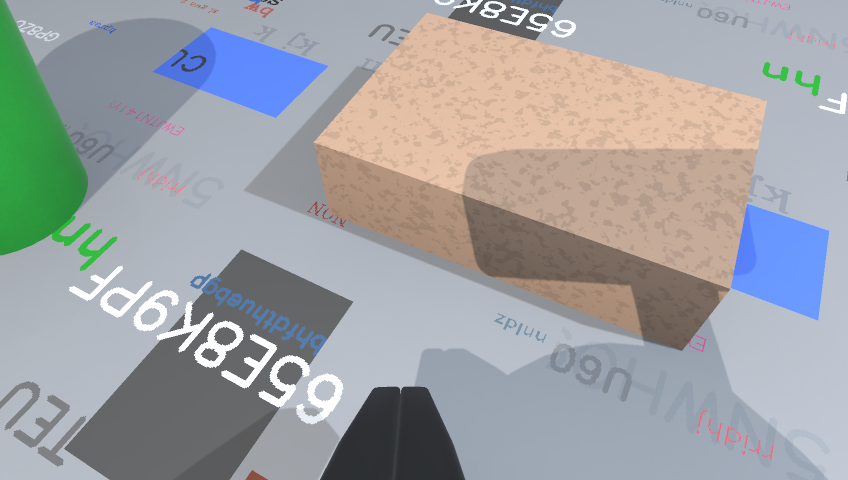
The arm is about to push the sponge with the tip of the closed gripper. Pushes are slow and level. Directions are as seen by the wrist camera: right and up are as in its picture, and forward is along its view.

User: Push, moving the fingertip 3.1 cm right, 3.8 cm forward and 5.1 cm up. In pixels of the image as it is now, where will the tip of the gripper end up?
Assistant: (524, 165)

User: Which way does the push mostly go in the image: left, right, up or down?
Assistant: up

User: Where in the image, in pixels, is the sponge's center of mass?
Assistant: (538, 160)

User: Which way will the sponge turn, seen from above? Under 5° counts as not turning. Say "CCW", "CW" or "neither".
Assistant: neither

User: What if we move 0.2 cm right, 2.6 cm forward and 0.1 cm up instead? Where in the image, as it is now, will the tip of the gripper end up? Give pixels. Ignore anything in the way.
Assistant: (412, 366)
